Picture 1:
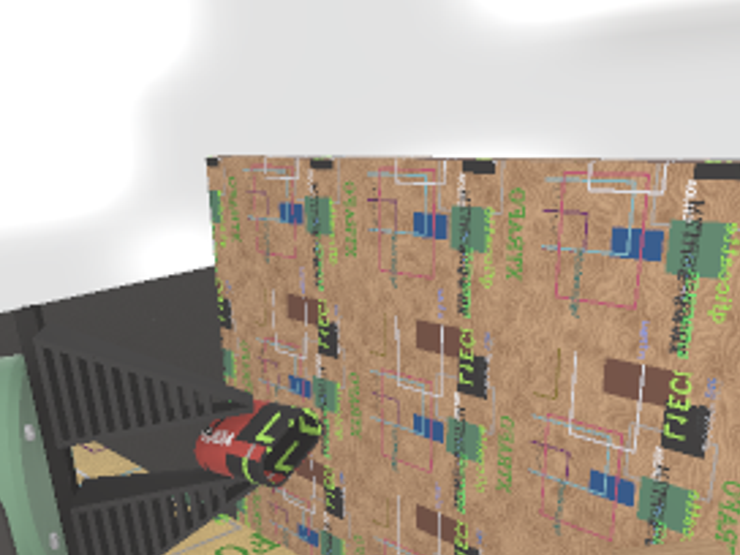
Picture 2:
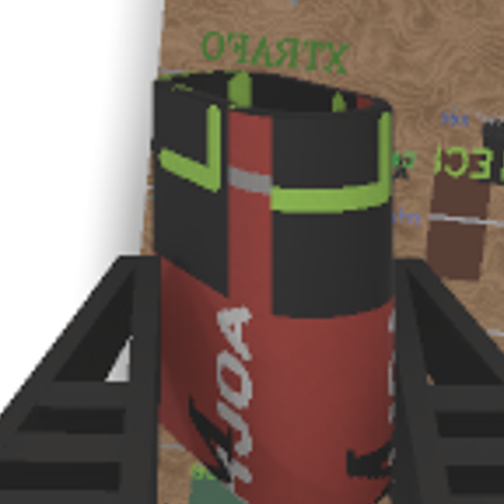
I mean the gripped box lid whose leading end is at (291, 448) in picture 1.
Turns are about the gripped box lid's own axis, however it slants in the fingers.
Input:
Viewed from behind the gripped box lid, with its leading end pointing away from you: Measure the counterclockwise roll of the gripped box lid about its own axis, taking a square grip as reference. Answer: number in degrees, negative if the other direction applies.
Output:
-27
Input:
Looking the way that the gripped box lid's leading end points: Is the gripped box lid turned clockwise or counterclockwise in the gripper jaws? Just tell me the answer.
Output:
Clockwise
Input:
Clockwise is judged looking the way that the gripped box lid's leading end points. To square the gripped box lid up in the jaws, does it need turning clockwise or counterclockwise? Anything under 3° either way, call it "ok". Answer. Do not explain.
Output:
Counterclockwise
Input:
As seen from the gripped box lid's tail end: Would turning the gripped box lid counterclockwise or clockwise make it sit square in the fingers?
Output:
Counterclockwise
